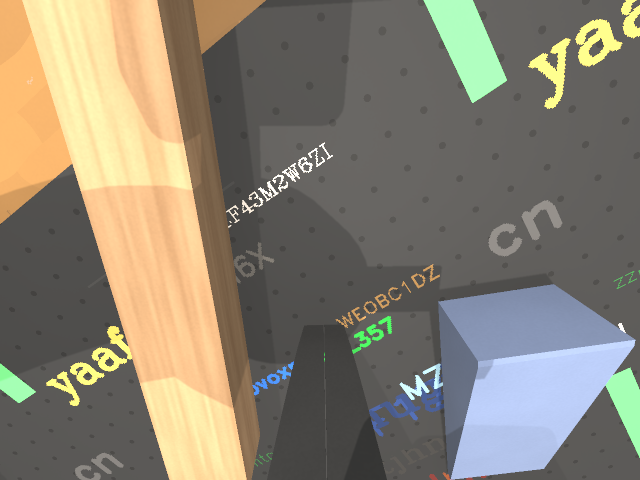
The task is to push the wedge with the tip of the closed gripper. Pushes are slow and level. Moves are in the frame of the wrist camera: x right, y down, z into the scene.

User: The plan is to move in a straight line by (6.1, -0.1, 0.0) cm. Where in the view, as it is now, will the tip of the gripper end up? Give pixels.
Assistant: (501, 327)

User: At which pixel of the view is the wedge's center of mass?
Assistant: (509, 387)

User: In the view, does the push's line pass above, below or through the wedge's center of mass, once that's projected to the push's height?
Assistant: Above it

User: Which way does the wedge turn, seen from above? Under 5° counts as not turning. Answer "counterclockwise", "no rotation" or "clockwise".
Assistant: clockwise

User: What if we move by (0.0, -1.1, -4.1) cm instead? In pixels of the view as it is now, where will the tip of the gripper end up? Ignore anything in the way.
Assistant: (326, 334)

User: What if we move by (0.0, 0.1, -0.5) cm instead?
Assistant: (324, 336)
